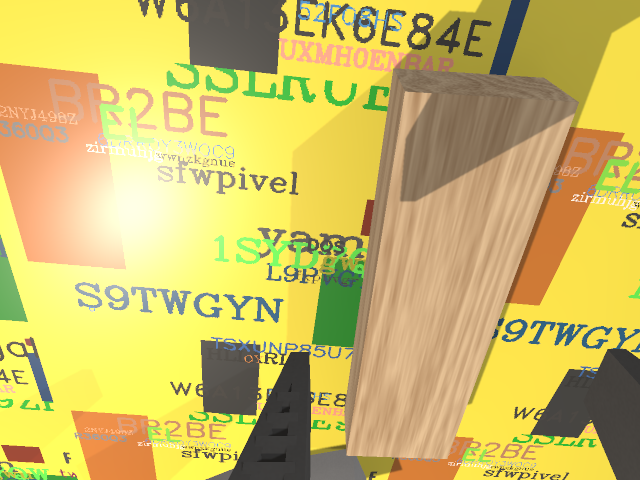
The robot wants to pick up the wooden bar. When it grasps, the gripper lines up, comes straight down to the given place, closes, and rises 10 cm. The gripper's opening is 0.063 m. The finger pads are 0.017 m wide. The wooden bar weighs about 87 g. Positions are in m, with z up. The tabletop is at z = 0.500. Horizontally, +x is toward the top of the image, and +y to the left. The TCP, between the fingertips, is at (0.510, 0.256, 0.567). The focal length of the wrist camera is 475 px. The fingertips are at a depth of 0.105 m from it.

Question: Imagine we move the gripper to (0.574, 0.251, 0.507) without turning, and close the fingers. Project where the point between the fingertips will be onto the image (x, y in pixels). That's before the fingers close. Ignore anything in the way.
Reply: (454, 15)

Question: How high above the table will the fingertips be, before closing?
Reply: 0.007 m

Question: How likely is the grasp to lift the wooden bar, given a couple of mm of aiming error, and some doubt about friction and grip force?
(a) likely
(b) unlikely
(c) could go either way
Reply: b

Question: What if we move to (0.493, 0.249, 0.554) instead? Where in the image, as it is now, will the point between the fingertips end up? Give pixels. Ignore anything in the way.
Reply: (455, 381)

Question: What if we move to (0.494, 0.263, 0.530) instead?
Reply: (390, 315)

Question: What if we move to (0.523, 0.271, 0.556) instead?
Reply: (381, 299)

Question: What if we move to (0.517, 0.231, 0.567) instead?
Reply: (572, 357)

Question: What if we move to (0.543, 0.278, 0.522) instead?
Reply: (344, 155)

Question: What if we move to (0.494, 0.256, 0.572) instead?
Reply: (446, 440)

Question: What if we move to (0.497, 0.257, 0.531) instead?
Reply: (413, 309)
